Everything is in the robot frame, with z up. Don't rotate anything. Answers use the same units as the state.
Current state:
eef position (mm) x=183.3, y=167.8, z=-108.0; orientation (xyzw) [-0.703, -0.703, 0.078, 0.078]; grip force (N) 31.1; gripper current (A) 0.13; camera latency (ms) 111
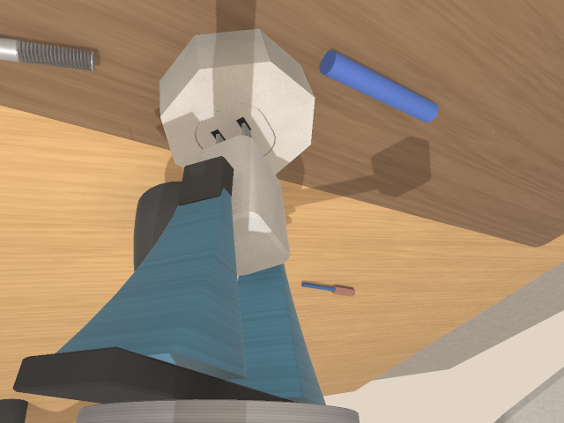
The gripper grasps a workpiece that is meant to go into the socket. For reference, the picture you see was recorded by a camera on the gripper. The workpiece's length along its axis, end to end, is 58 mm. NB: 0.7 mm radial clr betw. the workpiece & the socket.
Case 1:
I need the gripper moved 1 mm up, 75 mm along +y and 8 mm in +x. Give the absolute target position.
x=191.3, y=242.8, z=-107.0
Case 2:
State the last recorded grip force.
31.1 N
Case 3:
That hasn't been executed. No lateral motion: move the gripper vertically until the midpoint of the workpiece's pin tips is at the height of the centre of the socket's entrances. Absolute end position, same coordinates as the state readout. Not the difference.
x=183.3, y=167.8, z=-110.4
